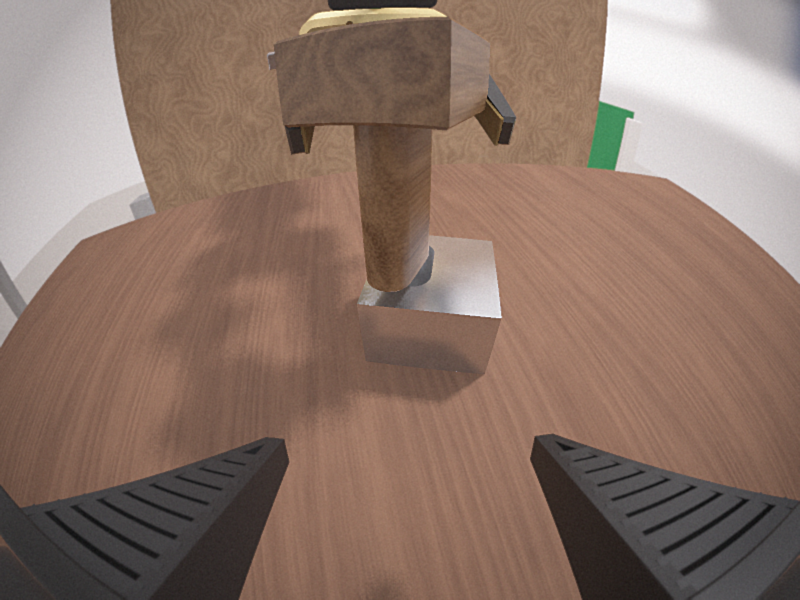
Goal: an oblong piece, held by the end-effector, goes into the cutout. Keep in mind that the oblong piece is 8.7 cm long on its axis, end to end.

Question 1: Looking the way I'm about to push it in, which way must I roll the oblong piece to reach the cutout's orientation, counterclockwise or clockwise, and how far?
Counterclockwise, 15°.
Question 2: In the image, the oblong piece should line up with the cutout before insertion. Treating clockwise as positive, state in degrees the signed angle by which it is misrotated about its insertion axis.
+15°
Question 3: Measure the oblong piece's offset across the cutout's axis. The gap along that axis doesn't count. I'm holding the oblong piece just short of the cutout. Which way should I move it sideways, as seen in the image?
Right.
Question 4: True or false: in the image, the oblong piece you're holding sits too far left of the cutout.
True
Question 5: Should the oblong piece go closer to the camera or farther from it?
Farther
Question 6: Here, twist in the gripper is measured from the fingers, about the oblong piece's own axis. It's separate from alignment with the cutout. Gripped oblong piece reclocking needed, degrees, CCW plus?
+31°
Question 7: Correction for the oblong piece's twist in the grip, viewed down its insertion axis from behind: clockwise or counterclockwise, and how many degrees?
Counterclockwise 31°
